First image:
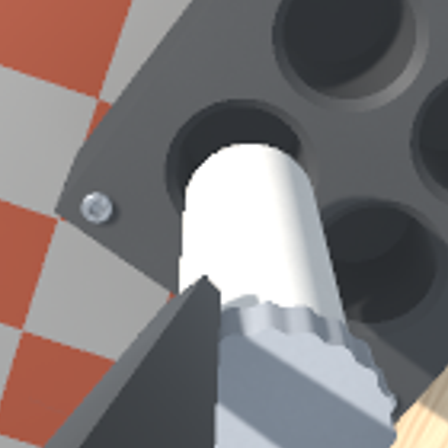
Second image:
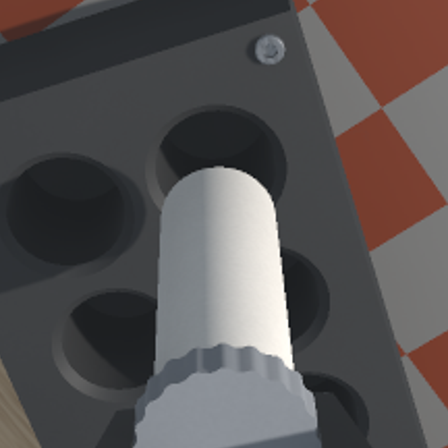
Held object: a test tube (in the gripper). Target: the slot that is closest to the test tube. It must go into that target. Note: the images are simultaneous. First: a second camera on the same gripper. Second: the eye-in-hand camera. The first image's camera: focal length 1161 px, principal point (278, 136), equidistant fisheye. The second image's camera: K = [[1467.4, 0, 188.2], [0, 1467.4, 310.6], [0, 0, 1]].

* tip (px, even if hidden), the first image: (249, 203)
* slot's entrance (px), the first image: (241, 173)
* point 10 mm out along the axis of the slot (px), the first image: (243, 192)
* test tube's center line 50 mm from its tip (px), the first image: (262, 346)
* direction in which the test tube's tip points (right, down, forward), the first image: [-0.05, -0.28, 0.96]
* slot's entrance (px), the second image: (216, 171)
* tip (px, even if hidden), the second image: (218, 217)
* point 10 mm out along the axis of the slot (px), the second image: (217, 193)
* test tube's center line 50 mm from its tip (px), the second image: (223, 365)
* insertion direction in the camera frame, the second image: [0.00, -0.49, 0.87]
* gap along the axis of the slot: 17.5 mm
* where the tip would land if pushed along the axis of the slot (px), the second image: (216, 176)
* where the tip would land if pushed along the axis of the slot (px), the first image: (246, 169)

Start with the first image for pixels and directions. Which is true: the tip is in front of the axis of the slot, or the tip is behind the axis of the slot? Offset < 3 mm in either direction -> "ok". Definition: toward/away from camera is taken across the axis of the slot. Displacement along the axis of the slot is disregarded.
ok

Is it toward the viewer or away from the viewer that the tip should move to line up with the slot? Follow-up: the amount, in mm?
away, 0.6 mm

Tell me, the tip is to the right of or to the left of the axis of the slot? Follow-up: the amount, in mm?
right, 0.9 mm

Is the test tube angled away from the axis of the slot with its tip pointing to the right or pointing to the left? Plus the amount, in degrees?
0°
